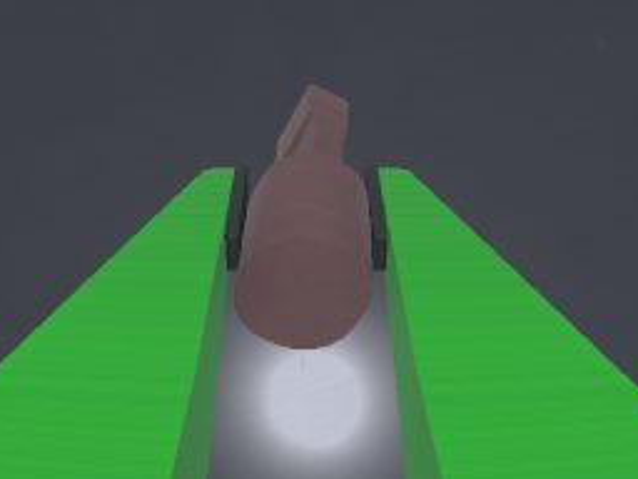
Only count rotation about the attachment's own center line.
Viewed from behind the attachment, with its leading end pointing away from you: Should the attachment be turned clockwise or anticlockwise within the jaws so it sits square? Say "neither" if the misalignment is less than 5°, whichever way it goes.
anticlockwise
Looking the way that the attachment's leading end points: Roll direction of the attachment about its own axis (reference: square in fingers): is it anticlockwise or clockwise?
clockwise
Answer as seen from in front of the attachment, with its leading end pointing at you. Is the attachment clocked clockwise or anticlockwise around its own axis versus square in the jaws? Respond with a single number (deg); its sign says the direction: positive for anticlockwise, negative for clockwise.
26
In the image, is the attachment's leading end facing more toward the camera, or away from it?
away
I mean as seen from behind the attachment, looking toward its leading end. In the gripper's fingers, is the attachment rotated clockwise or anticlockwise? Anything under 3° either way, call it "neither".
clockwise
